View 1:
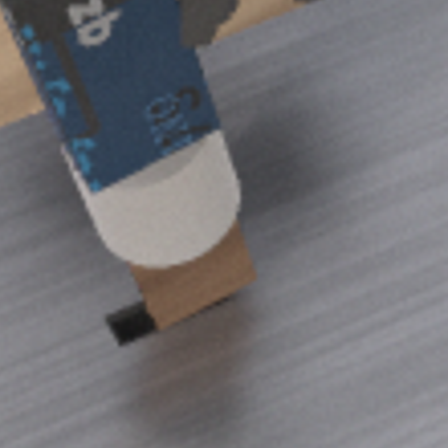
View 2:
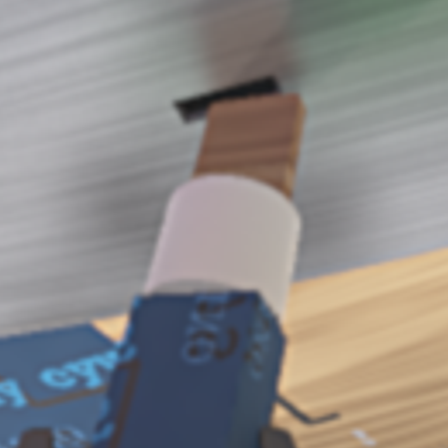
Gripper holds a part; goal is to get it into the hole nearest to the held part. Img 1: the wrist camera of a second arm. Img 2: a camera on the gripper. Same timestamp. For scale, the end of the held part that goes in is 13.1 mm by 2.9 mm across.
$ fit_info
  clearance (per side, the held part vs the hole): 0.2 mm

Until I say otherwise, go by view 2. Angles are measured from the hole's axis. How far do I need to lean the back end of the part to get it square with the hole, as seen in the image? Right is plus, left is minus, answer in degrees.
9°
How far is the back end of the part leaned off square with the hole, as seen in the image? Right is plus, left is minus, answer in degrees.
-9°
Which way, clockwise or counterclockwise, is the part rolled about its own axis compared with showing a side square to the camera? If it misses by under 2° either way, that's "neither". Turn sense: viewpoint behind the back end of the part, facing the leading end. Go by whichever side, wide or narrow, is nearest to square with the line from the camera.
Counterclockwise
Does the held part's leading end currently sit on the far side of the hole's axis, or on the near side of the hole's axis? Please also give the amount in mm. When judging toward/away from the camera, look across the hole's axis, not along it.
0.2 mm to the near side
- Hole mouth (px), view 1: (169, 307)
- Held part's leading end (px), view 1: (203, 296)
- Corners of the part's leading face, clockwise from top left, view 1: (152, 312), (245, 263), (255, 280), (161, 329)
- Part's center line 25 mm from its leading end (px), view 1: (155, 175)
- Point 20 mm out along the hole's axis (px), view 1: (157, 203)
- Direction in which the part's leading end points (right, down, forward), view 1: [0.21, 0.58, 0.79]
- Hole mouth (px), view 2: (228, 99)
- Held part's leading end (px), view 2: (258, 105)
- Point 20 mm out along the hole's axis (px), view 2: (225, 213)
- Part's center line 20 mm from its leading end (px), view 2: (233, 221)
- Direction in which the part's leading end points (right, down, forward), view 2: [0.21, -0.65, 0.73]
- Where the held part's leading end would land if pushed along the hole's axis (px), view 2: (258, 99)
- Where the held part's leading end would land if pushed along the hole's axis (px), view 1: (204, 302)
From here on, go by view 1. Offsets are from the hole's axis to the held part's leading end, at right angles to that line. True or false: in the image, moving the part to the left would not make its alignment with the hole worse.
True
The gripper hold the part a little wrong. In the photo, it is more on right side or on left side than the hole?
Right side
